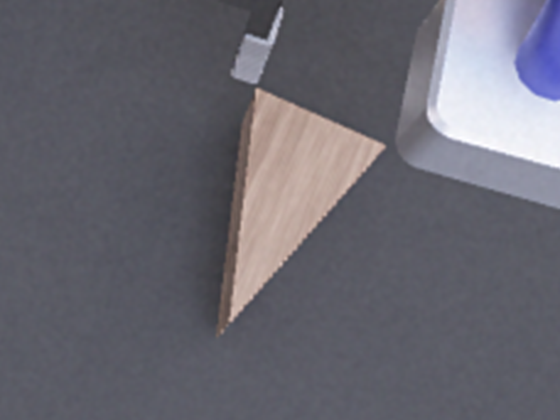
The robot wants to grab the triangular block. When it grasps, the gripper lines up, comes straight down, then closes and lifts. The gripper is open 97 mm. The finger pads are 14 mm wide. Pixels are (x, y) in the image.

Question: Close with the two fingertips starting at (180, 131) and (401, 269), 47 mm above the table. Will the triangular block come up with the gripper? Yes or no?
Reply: No
